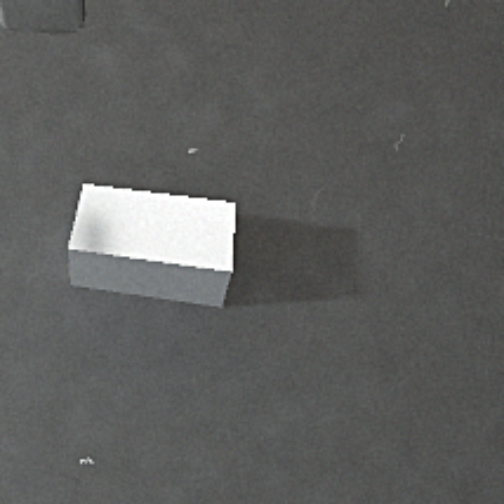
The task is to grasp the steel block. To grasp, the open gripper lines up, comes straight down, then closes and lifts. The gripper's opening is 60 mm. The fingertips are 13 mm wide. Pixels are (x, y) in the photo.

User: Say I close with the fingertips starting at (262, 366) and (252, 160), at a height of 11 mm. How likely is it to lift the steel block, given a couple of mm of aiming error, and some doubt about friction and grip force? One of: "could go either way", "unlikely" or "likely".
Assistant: unlikely
